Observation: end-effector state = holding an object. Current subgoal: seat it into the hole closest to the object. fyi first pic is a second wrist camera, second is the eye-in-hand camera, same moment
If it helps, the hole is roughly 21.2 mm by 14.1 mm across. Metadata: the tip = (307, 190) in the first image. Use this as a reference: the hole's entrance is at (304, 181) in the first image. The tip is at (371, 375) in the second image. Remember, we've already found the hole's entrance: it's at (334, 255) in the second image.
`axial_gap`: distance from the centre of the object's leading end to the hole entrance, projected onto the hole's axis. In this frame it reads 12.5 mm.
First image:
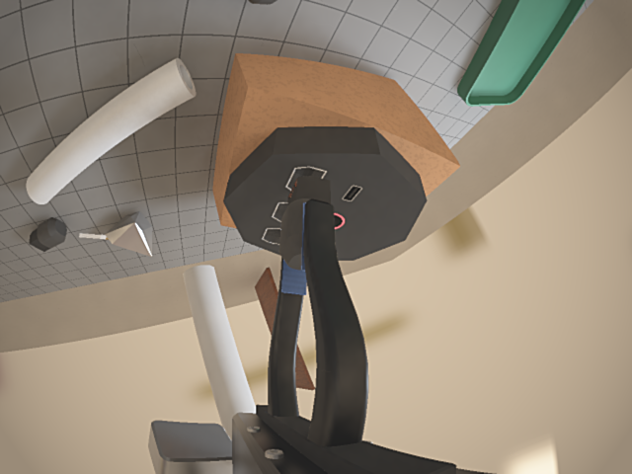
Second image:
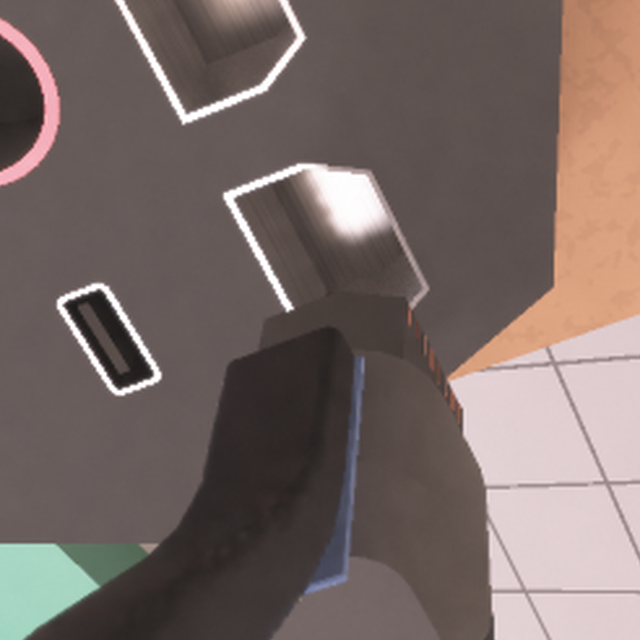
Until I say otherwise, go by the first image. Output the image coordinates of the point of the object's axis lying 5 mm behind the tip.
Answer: (306, 198)

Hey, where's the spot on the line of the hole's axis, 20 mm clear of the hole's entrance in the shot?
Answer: (303, 213)

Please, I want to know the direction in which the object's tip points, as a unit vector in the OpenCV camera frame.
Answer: [0.00, -0.88, 0.48]

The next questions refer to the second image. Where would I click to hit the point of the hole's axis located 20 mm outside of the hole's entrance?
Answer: (320, 358)

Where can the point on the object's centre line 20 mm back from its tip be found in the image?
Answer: (362, 502)

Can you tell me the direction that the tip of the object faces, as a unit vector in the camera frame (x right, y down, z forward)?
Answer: [0.00, -0.47, 0.88]

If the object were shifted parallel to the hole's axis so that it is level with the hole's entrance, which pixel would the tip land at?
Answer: (376, 311)

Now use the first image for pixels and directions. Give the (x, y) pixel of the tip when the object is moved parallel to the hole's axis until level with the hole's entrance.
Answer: (307, 170)

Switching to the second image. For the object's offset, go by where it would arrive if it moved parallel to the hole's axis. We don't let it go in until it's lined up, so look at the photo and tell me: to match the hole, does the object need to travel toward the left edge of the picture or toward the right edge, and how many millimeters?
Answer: Toward the left edge, 5.1 mm

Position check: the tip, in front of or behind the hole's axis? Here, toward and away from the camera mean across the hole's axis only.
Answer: Behind

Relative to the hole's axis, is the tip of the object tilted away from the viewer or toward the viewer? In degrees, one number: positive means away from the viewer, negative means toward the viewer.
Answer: -0.4

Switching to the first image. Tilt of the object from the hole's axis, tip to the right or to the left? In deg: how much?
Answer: 0.1 deg left

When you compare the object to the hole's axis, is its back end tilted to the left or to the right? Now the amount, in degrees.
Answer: 0.1 deg right

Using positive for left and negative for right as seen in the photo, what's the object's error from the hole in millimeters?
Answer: -1.4 mm
